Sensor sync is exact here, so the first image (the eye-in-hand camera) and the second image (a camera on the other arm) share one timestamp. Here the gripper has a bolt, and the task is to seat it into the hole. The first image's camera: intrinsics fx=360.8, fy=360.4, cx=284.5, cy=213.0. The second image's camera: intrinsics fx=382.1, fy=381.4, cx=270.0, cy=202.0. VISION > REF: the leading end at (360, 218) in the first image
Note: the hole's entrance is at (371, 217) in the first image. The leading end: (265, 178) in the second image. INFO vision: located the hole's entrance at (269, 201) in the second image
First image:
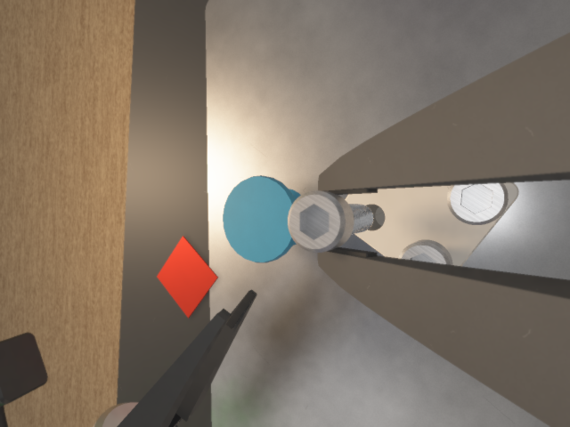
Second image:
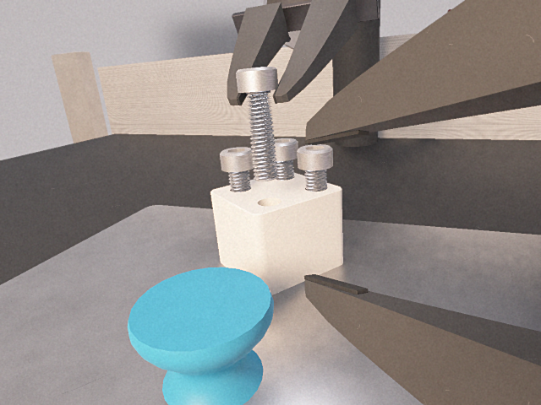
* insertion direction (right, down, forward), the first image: [0.48, -0.03, 0.87]
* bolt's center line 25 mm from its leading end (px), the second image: (262, 140)
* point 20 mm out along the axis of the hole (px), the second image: (266, 173)
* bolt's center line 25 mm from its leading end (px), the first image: (346, 219)

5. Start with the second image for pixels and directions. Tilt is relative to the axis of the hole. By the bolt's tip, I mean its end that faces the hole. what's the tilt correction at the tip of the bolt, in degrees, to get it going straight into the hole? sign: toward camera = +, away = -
-2°

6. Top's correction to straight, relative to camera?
2° toward the camera.
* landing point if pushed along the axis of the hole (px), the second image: (268, 202)
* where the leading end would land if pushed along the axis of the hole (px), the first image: (368, 217)
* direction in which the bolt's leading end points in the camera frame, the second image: [0.08, 0.95, 0.30]
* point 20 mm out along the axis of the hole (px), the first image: (361, 218)

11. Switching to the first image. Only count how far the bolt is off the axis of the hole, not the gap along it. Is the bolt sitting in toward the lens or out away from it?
out

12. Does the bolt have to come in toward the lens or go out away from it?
in
